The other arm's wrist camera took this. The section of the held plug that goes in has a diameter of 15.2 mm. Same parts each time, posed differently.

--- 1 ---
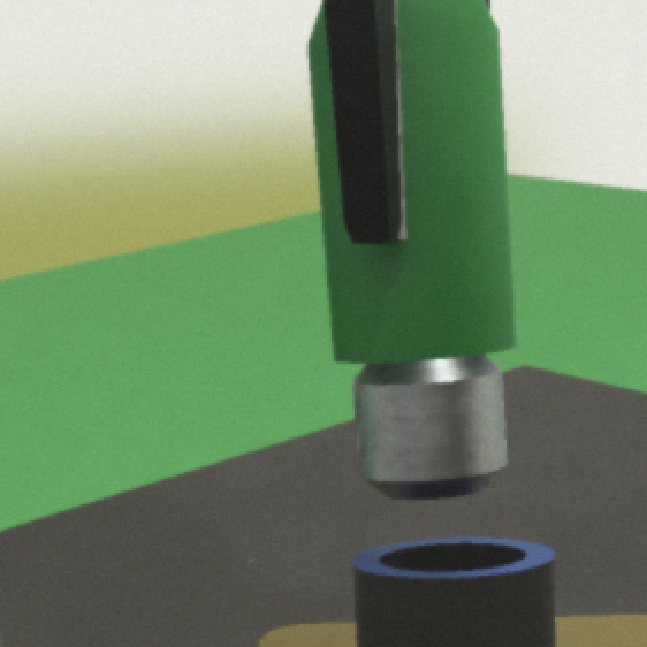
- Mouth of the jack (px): (452, 557)

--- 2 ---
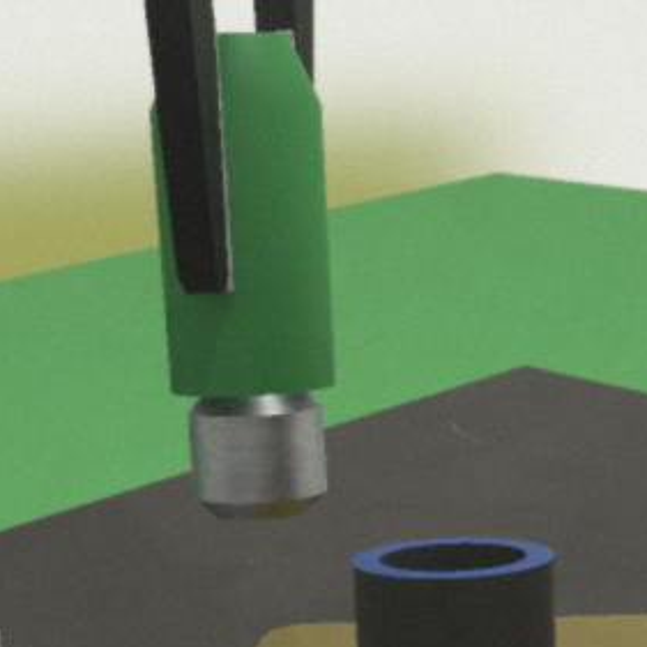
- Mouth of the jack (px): (452, 557)

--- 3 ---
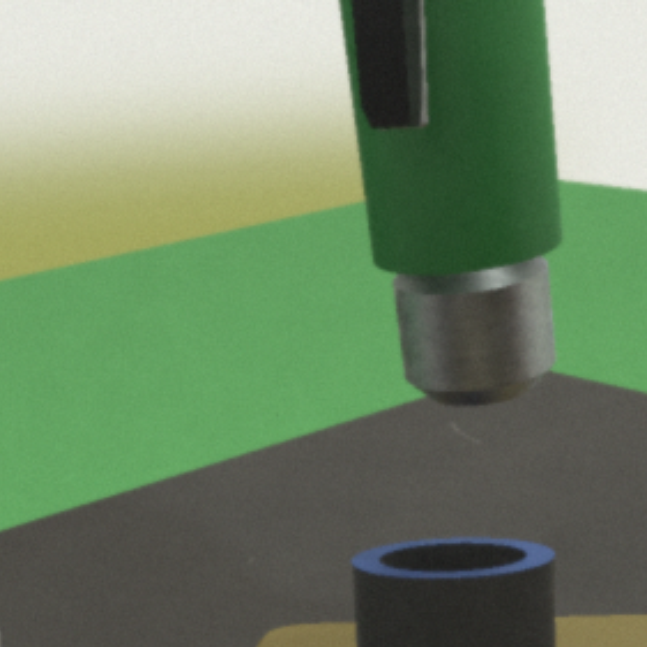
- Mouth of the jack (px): (452, 557)

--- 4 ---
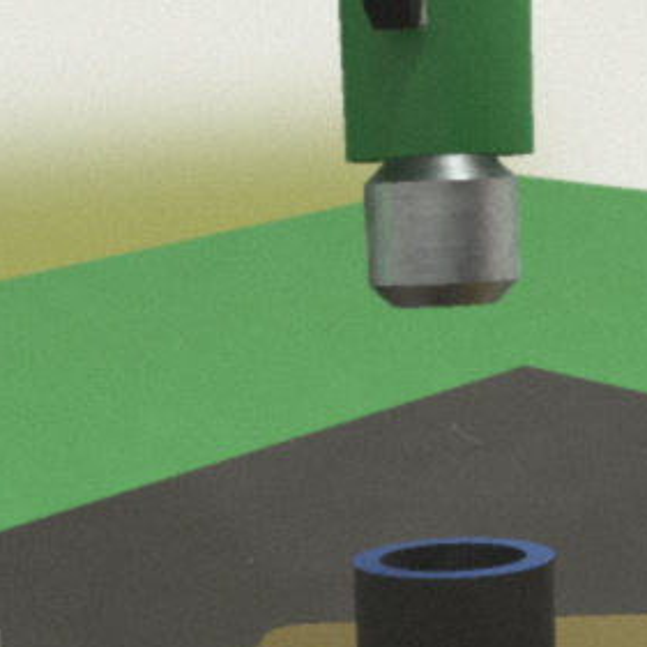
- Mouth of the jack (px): (452, 557)

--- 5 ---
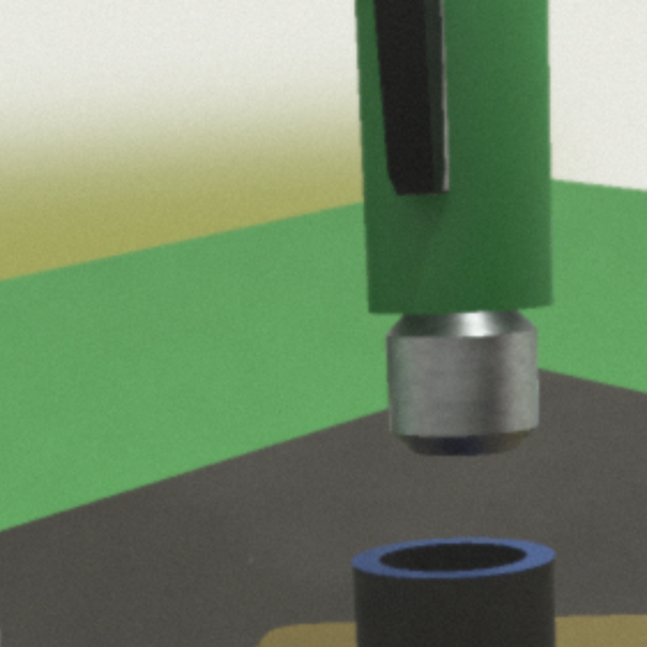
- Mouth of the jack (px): (452, 557)

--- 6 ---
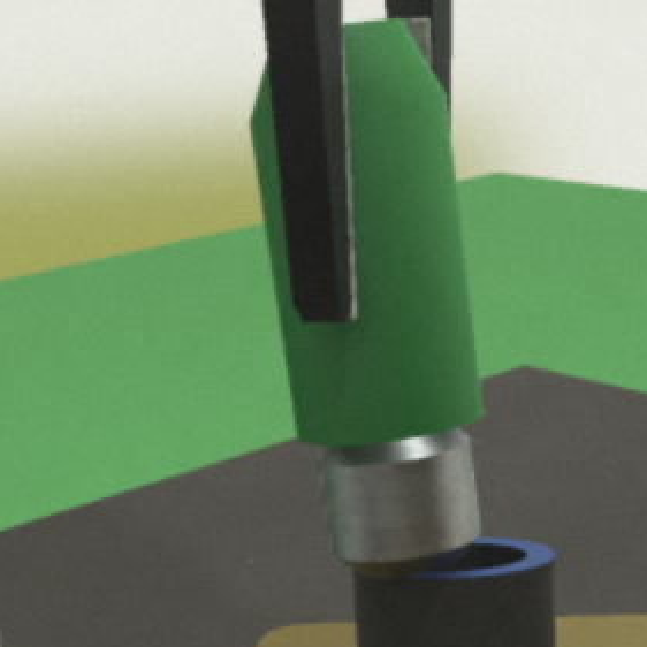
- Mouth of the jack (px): (452, 557)

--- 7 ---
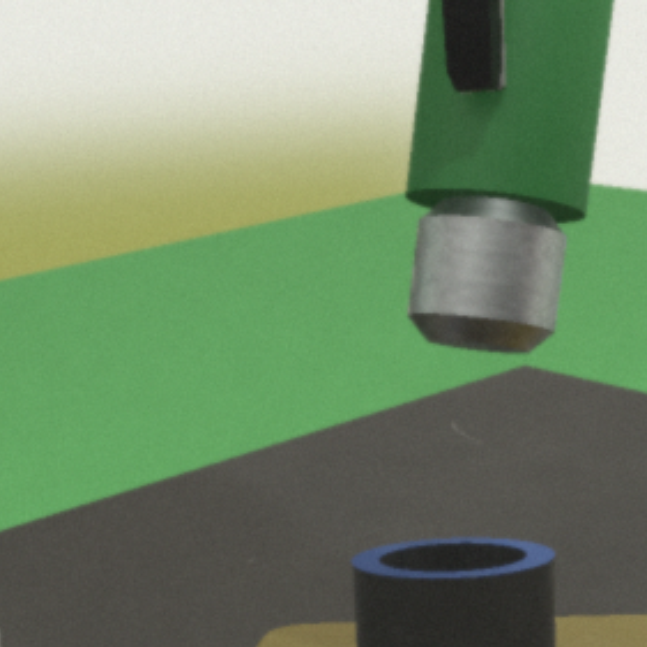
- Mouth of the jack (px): (452, 557)

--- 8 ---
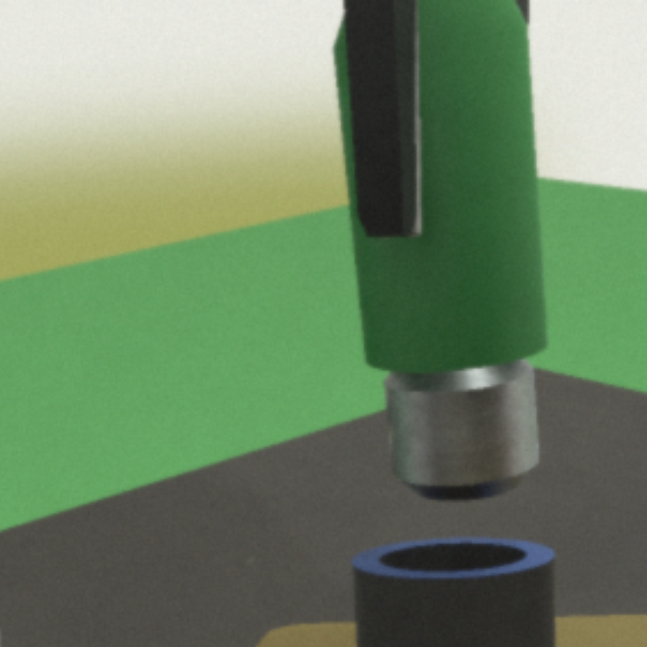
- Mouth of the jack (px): (452, 557)
